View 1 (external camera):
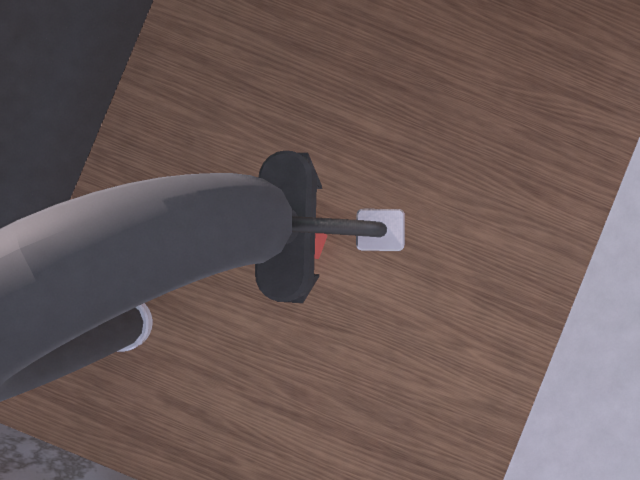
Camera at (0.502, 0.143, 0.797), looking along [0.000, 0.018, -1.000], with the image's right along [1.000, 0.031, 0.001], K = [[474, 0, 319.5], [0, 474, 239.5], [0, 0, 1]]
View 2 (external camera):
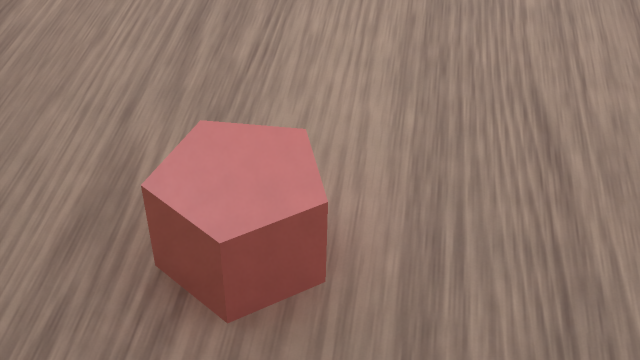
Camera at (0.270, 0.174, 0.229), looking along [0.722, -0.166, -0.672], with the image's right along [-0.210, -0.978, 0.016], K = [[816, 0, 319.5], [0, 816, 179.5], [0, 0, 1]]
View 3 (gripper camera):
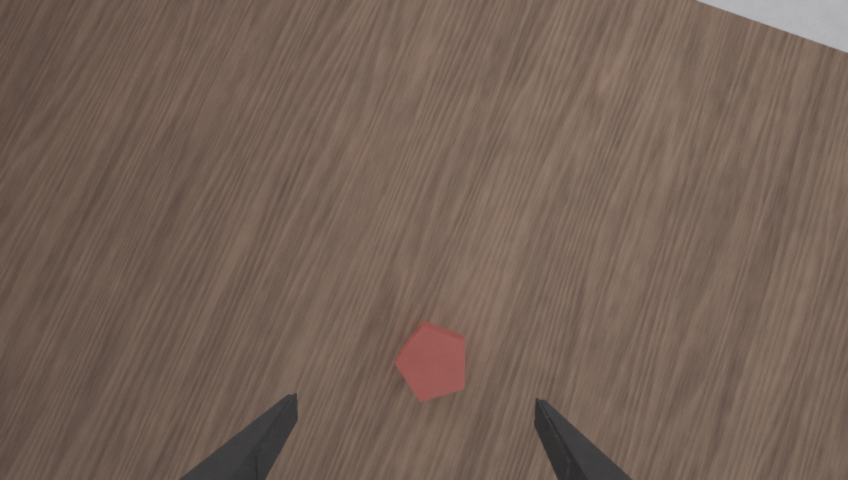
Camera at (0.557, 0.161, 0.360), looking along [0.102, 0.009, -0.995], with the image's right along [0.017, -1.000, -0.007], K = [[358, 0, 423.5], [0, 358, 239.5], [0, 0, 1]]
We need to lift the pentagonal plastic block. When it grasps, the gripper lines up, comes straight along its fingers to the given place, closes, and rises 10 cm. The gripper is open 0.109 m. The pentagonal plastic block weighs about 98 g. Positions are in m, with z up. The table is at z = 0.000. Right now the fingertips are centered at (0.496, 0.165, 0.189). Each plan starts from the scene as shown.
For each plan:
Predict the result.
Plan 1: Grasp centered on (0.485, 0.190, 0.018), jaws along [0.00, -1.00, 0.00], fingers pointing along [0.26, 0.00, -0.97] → A finger hits the pentagonal plastic block on the way in.
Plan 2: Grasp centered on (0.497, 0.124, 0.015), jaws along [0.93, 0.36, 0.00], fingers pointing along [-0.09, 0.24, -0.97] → A finger catches its edge, and pushes it aside.
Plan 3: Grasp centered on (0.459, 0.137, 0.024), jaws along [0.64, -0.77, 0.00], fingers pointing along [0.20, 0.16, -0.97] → It slips out as the fingers close.
